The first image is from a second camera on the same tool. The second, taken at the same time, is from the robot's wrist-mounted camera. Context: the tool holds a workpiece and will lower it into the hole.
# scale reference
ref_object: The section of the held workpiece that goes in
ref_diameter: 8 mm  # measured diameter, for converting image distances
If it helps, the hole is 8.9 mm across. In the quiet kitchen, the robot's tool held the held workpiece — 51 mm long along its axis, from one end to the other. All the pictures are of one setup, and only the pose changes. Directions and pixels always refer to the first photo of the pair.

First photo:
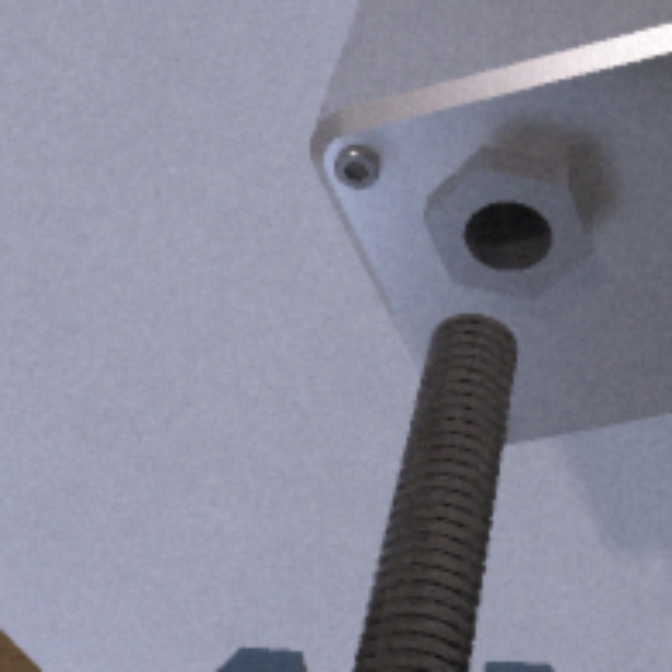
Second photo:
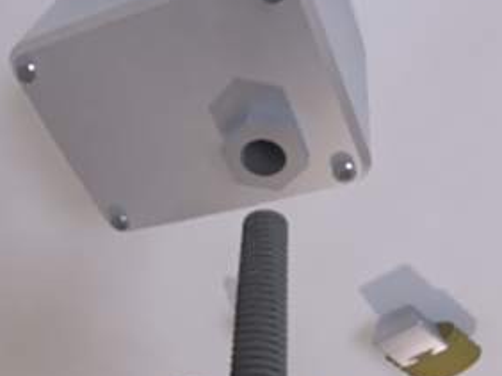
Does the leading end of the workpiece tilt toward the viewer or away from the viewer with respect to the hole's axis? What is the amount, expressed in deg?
0.2° away
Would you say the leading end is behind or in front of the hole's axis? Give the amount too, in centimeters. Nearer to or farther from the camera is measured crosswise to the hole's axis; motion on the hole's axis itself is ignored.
0.1 cm in front
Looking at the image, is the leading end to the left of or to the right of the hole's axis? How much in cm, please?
0.2 cm left
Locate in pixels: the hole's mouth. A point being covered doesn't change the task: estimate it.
x=508, y=237

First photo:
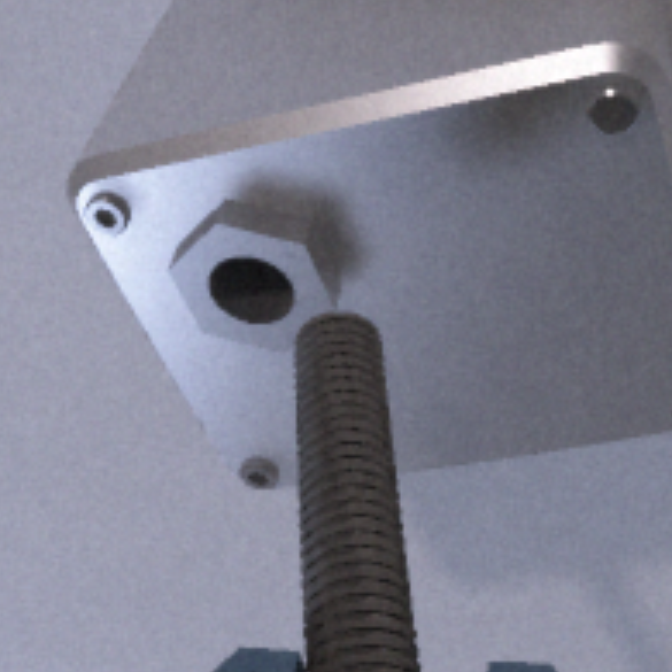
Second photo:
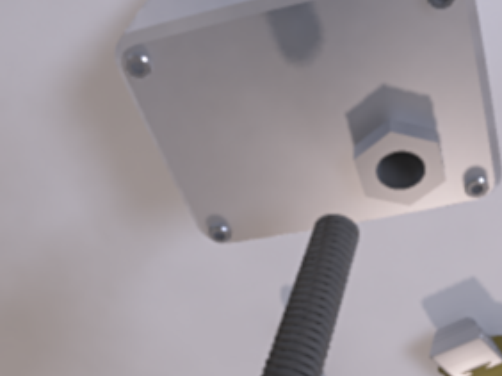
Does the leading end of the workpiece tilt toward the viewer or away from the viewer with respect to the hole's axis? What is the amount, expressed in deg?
3.6° away
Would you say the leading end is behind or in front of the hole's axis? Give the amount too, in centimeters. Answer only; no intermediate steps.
0.7 cm in front
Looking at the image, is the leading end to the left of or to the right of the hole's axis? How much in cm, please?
0.9 cm right
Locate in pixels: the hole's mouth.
x=251, y=291

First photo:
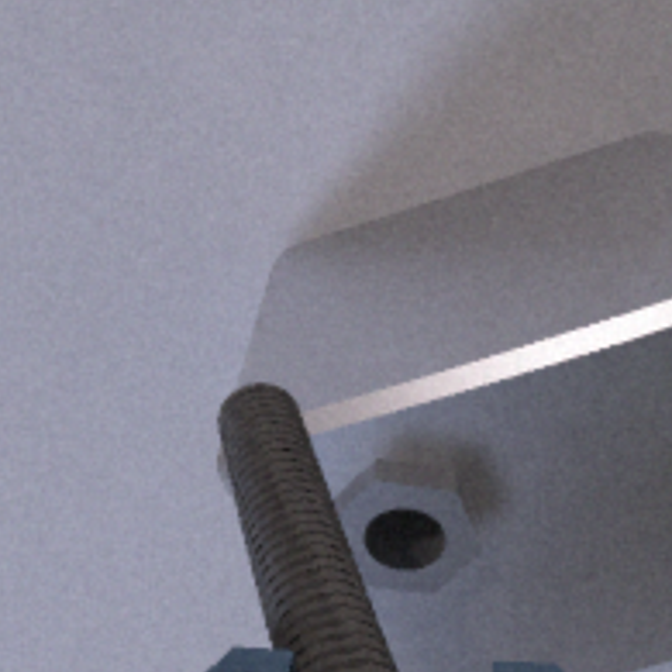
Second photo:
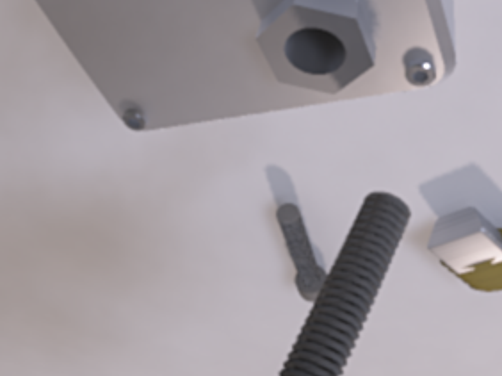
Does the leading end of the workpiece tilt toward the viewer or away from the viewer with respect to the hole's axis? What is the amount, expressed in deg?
3.8° away
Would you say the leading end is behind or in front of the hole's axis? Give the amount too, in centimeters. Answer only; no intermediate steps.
2.0 cm in front
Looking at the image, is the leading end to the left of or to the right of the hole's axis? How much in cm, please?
1.6 cm left
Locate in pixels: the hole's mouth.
x=404, y=540
